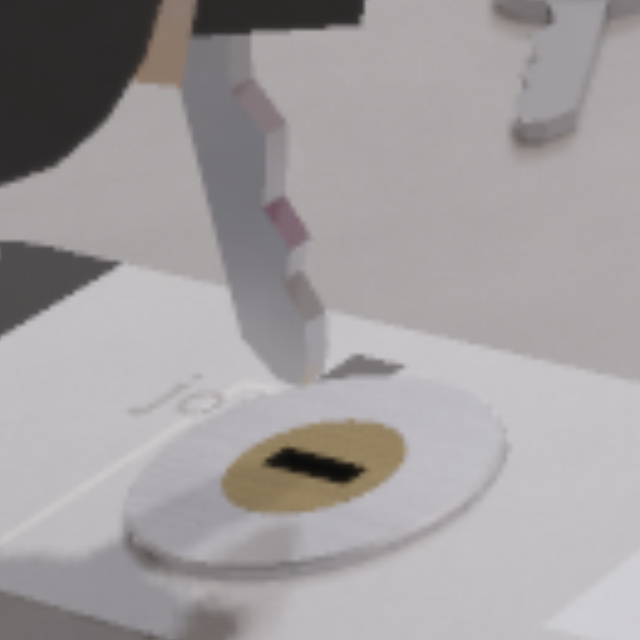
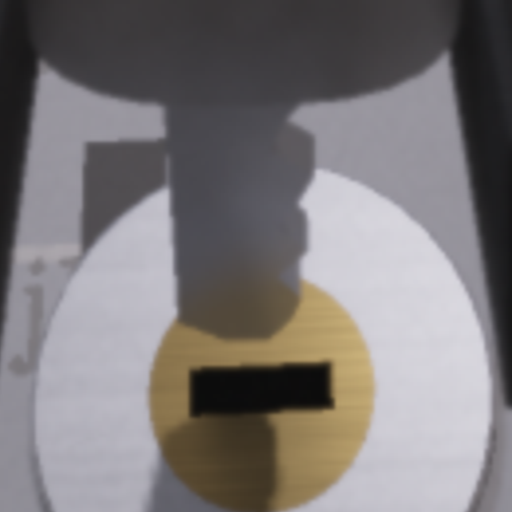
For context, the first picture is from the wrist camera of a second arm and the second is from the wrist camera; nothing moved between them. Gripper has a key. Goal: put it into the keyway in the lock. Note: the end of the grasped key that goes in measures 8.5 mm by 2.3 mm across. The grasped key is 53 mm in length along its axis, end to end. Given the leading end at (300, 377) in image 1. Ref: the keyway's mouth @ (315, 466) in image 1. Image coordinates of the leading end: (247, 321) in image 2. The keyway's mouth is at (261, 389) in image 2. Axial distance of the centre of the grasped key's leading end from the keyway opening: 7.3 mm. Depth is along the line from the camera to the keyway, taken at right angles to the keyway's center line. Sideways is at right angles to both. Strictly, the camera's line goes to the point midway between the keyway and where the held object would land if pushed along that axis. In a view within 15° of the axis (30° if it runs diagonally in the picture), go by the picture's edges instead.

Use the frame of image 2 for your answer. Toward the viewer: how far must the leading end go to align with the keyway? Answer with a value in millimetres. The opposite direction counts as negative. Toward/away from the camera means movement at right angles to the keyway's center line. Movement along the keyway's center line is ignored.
1
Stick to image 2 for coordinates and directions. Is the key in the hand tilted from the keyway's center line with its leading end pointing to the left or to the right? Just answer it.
left
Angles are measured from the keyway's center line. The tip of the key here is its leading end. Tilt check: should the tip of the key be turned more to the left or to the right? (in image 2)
right
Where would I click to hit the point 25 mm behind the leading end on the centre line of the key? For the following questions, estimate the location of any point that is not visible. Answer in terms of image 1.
(231, 89)
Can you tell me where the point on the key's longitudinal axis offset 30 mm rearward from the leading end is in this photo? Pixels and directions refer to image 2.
(244, 93)
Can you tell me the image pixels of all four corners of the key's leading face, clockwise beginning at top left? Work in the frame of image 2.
(226, 302), (268, 301), (268, 340), (227, 341)
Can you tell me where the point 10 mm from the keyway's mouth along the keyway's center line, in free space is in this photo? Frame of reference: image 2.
(249, 326)
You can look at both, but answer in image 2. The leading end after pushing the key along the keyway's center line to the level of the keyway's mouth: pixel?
(256, 366)
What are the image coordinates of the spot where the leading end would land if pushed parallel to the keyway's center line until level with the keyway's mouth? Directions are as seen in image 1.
(324, 457)
